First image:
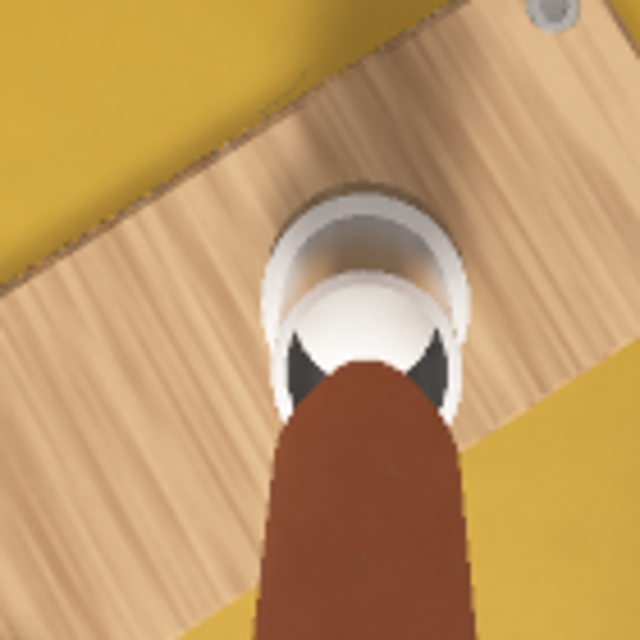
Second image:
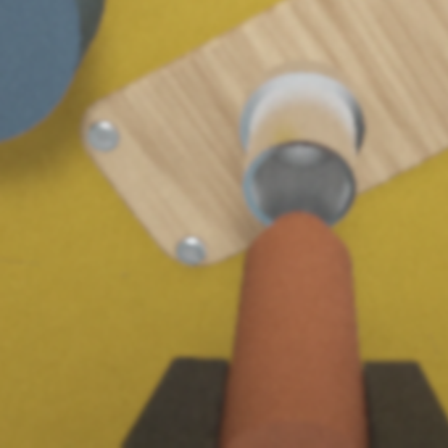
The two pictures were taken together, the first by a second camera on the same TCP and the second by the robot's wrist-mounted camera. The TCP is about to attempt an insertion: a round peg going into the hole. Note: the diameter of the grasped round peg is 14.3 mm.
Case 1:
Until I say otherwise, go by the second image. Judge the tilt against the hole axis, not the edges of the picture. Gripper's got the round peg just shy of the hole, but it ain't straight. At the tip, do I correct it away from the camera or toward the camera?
Toward
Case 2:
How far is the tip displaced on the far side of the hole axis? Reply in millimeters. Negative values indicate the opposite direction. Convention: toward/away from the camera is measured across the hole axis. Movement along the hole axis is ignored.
1.1
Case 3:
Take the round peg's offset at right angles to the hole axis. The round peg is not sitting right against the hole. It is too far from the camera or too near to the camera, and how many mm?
Too far from the camera, by 1.1 mm.
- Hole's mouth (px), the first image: (366,371)
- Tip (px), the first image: (367,412)
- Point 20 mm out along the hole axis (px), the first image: (369,464)
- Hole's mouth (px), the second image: (299,188)
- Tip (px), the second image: (298,239)
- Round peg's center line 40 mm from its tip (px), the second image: (294,403)
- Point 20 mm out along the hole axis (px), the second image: (296,263)
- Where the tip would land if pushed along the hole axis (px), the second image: (300,194)
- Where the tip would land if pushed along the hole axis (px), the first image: (365,358)
